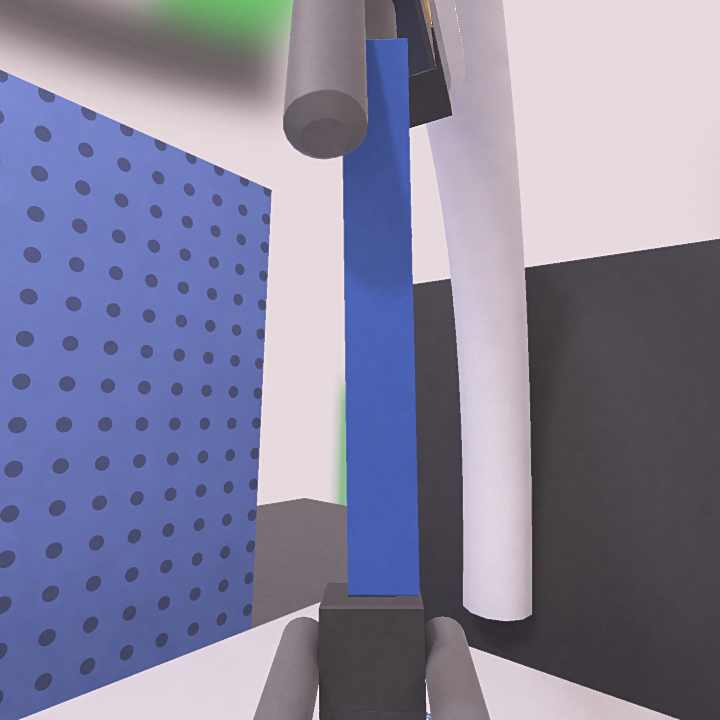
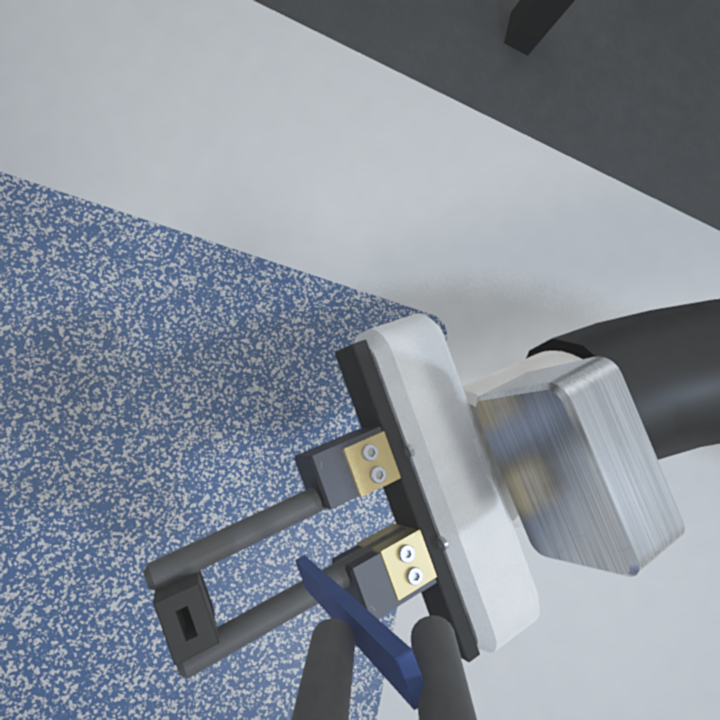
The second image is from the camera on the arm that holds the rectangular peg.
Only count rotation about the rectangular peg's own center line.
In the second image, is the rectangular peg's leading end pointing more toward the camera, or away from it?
Away

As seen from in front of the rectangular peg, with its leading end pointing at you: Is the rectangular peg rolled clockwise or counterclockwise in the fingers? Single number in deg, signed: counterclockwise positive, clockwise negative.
-19
